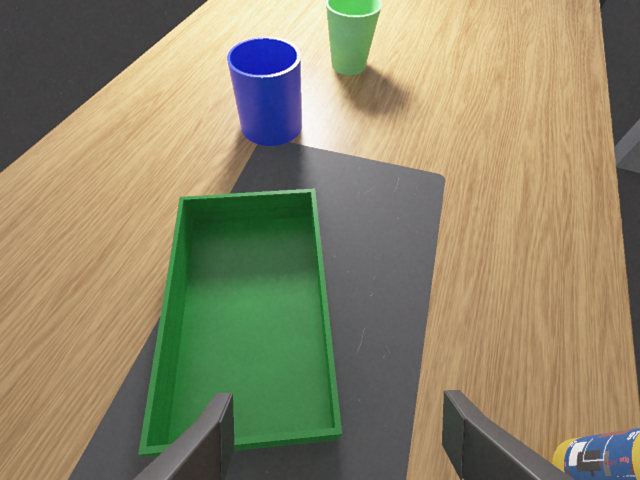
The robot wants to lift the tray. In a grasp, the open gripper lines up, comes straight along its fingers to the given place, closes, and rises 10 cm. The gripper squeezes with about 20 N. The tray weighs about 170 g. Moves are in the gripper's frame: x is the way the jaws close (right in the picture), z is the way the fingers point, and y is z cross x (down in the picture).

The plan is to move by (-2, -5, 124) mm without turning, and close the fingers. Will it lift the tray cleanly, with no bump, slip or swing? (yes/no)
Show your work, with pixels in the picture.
Open fingertips: (267, 311) and (379, 310)
Their height above the table: 55 mm
Way in: clear.
Between the pads: nothing. They close 7 mm short of it.
Answer: no

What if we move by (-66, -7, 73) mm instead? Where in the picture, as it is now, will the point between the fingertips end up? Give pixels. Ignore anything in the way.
(219, 334)

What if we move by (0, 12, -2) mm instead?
(339, 450)
